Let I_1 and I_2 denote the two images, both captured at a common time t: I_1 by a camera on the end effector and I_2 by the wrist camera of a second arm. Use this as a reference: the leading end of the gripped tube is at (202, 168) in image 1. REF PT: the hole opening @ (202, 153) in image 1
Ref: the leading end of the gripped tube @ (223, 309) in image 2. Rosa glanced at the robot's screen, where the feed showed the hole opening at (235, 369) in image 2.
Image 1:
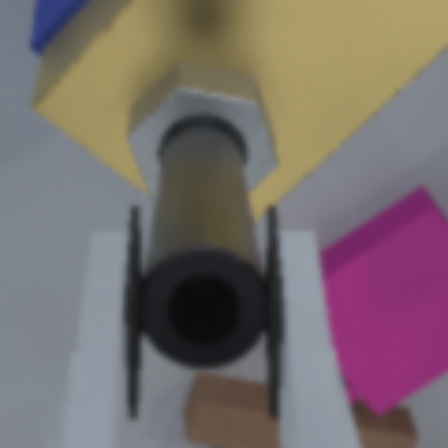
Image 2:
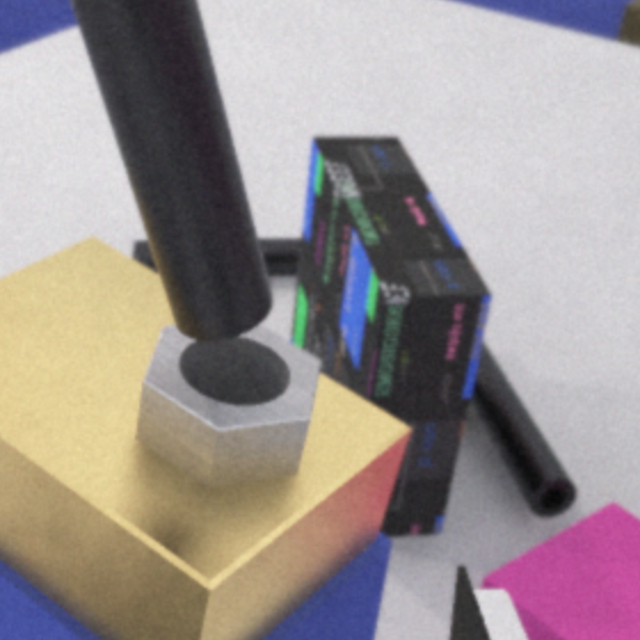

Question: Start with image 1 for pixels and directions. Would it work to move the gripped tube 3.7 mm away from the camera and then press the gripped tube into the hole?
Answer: Not yet. Tilt the gripped tube's rear end 22° away from the camera, pivoting on its tip. Then make that move, and slide it straight in.
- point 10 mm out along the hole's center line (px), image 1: (202, 178)
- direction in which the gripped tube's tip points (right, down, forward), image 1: [-0.02, -0.10, 1.00]
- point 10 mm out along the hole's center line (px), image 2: (244, 321)
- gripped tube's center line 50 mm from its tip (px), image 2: (139, 16)
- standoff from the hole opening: 12.1 mm
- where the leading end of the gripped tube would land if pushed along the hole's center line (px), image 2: (213, 367)
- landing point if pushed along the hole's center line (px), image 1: (202, 138)

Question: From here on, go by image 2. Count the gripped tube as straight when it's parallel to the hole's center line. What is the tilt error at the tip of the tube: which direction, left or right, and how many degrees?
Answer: Right, 21°

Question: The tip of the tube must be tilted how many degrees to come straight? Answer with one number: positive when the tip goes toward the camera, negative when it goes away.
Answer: +3°

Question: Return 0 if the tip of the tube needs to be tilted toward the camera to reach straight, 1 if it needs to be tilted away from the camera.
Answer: 0
